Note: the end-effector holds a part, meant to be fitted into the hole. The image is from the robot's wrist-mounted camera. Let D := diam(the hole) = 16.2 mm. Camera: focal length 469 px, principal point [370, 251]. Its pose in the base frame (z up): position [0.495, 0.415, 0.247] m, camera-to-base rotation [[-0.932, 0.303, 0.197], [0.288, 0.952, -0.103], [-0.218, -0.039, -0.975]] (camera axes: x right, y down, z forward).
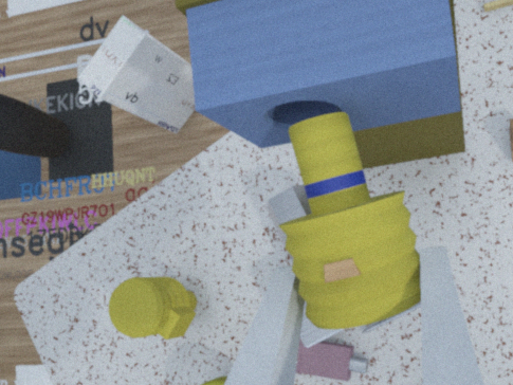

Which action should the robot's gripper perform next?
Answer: Swing the part's tail end 10° left and 12° to the near side, pivoting on its tip. Shift the part 3.1 mm left and 1.3 mm to the far side. Then guide it straight in.
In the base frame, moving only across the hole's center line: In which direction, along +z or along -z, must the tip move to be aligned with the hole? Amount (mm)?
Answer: 0.3 mm -z
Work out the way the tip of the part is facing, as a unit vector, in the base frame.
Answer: [-0.08, -0.97, 0.24]
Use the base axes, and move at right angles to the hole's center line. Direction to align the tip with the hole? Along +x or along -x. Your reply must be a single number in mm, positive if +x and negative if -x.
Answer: 3.3
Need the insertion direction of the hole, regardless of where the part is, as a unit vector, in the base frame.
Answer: [-0.18, -0.98, 0.00]
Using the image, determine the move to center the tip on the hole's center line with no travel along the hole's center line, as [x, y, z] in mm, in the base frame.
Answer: [3.3, -0.6, -0.3]
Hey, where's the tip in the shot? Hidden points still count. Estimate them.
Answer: [317, 121]
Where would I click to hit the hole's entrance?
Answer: [303, 115]
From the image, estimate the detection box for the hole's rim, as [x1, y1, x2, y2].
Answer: [267, 102, 338, 128]
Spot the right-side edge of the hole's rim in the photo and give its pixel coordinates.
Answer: [338, 113]
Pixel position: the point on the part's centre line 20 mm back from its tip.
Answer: [341, 205]
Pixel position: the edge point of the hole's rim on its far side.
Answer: [305, 127]
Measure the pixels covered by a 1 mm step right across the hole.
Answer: 4.4
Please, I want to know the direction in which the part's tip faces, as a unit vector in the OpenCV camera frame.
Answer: [-0.26, -0.95, -0.15]
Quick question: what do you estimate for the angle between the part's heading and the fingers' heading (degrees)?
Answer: 52
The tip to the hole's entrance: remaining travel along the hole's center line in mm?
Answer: 1.9 mm
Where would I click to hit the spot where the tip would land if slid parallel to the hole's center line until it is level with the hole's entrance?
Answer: [316, 112]
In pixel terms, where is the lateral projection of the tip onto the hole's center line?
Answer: [304, 124]
